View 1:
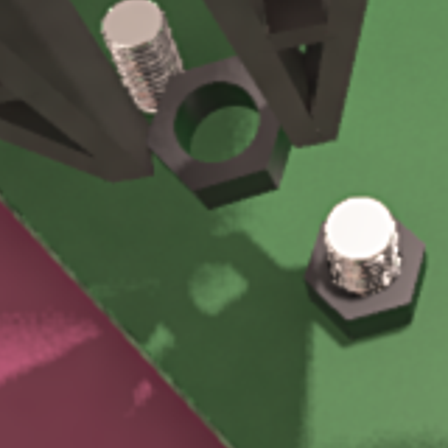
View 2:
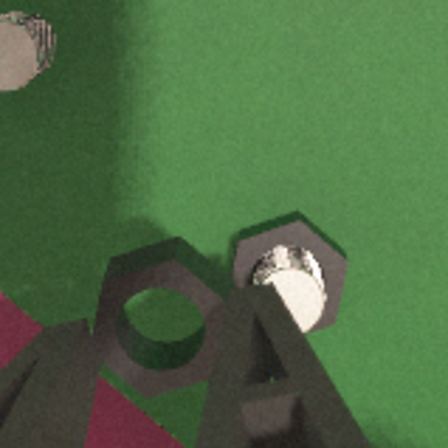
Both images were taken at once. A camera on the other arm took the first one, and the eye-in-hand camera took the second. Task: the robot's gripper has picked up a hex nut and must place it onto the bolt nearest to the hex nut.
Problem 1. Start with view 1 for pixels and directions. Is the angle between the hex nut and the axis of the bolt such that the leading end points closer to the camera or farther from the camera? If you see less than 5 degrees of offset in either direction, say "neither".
Farther
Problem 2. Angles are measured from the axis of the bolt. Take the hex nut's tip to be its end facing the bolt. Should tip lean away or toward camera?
toward
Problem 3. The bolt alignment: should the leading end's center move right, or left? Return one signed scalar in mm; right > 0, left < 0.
11
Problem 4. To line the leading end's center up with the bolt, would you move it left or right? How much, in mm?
11 mm right
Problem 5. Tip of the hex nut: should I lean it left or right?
Left.
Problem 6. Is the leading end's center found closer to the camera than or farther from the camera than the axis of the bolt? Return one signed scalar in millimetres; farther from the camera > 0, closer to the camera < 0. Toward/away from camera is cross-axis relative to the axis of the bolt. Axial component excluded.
7
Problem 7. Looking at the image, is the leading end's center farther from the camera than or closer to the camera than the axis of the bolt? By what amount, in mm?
7 mm farther
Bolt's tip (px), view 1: (359, 227)
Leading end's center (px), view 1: (231, 144)
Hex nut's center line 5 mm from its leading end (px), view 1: (220, 127)
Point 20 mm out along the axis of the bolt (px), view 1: (344, 138)
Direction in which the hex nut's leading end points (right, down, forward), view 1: [0.08, 0.43, 0.90]
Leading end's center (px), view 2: (166, 302)
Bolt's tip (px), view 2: (289, 301)
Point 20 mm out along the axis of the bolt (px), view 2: (295, 351)
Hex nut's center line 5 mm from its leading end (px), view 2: (162, 322)
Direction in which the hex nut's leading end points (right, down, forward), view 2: [0.00, -0.24, 0.97]
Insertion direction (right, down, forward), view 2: [-0.04, -0.08, 1.00]
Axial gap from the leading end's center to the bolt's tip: 12 mm
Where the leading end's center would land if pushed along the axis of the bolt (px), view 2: (172, 274)
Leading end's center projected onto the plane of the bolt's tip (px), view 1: (248, 198)
